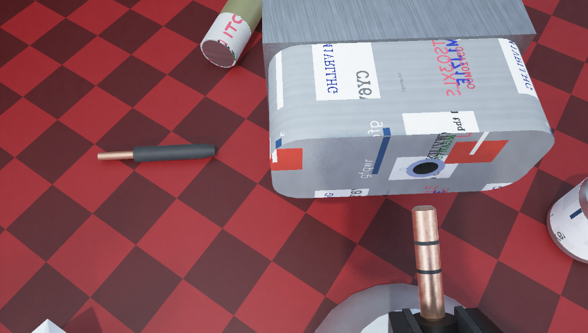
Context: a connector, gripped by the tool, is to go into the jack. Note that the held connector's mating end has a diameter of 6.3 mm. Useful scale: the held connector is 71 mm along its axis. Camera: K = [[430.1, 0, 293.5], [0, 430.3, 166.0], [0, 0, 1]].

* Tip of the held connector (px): [423, 206]
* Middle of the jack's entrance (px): [425, 168]
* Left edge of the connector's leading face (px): [414, 206]
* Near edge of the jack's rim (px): [424, 162]
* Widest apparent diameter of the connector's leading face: 17 px
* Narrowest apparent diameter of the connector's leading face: 1 px
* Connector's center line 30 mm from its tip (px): [433, 318]
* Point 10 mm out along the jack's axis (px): [432, 200]
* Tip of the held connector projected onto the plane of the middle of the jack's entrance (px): [415, 168]
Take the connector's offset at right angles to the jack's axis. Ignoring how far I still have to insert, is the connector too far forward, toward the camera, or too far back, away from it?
It's too far forward.
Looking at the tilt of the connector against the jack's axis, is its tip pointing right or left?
Right
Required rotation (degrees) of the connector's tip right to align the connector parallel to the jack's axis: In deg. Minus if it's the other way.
-7
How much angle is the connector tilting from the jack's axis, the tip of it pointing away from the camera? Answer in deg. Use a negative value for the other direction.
-27
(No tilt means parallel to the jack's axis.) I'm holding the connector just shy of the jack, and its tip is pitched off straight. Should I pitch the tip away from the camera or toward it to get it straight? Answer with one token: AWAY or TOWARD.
AWAY
